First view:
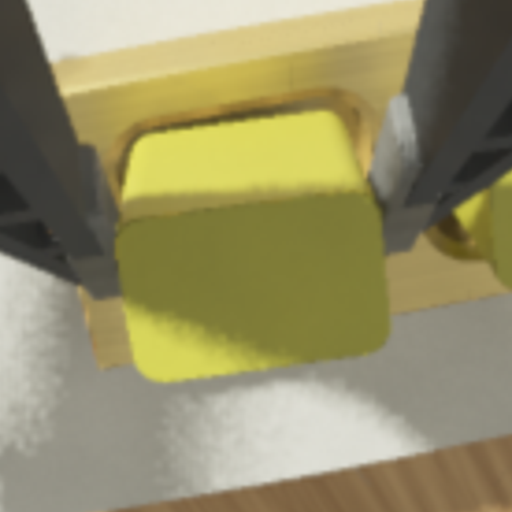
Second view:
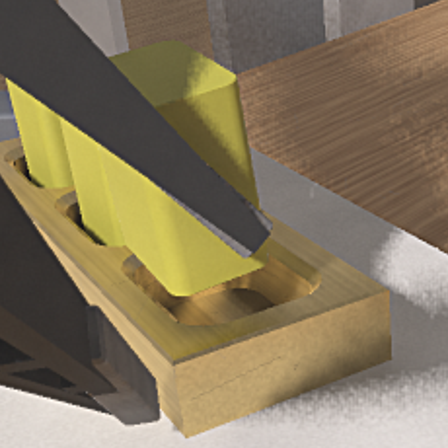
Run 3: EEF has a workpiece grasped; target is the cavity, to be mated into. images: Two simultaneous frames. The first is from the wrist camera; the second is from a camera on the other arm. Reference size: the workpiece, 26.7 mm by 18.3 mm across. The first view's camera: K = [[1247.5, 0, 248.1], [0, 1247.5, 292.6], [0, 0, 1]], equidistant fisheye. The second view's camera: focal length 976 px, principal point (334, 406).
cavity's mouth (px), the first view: (252, 204)
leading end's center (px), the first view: (245, 192)
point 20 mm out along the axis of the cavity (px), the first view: (270, 271)
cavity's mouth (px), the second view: (218, 271)
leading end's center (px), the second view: (195, 250)
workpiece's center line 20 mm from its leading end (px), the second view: (170, 143)
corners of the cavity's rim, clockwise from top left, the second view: (121, 259), (238, 225), (324, 283), (194, 327)
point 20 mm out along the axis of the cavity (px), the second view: (202, 164)
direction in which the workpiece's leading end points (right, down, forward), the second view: [0.11, 0.77, 0.62]
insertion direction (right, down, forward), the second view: [0.07, 0.83, 0.55]
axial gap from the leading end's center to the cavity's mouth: 5.6 mm
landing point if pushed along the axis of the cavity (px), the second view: (199, 279)
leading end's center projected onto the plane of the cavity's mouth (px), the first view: (241, 176)
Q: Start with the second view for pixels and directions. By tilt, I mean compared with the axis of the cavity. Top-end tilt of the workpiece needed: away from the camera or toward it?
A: The top end needs tilting 5° away from the camera.
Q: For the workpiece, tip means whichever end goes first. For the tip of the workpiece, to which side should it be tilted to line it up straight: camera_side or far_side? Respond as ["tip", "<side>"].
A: ["tip", "camera_side"]
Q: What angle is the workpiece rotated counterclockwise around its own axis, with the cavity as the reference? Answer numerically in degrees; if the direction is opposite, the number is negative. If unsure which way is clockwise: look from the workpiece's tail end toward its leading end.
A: -2
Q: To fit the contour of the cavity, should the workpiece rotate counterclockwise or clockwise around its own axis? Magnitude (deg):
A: counterclockwise, 2 deg
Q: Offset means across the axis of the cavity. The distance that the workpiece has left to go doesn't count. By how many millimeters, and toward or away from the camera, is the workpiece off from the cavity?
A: 2.3 mm toward the camera.
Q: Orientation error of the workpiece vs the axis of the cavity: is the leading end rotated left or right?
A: right
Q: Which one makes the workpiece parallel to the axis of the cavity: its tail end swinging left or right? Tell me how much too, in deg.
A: right, 3 deg
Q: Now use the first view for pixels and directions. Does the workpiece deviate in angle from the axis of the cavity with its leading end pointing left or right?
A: right
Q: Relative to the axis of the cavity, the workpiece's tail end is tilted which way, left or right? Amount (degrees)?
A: left, 3 deg
